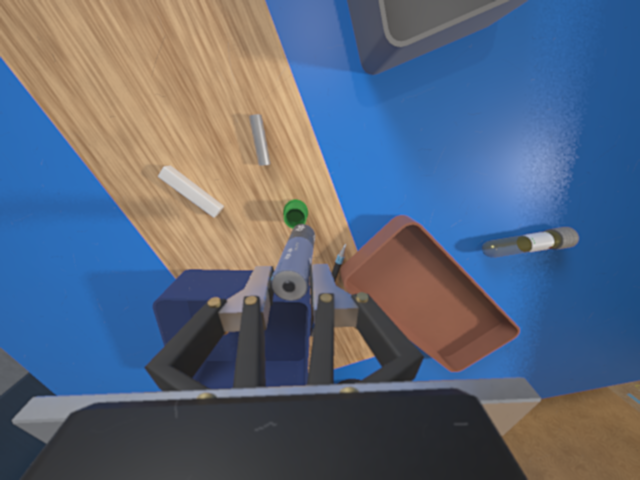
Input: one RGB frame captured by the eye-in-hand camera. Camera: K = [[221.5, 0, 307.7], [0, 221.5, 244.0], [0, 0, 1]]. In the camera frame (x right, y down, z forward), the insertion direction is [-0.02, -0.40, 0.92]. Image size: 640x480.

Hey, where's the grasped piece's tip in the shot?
[303, 235]

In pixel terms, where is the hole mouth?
[295, 218]

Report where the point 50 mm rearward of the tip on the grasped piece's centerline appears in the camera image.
[293, 269]

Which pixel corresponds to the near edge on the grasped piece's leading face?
[303, 224]

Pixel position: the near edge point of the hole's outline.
[295, 208]

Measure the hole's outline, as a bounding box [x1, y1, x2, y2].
[285, 208, 305, 227]

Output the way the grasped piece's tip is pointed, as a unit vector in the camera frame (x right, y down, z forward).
[0.08, -0.41, 0.91]

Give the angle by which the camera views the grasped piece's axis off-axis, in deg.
23°

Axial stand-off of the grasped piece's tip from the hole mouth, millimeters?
Can't tell exactly at this size: probably 40 to 62 mm. A closer look would help.

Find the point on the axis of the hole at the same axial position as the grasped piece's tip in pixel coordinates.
[293, 235]

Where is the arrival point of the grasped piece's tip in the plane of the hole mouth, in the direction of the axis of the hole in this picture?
[302, 218]

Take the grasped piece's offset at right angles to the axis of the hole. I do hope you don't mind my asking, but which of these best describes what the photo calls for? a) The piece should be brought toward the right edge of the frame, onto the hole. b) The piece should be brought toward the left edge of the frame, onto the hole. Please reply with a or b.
b

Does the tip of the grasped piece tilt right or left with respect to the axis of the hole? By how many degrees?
Right, 6°

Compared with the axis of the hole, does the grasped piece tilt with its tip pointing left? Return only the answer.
No

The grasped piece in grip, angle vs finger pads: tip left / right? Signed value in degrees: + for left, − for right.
-6
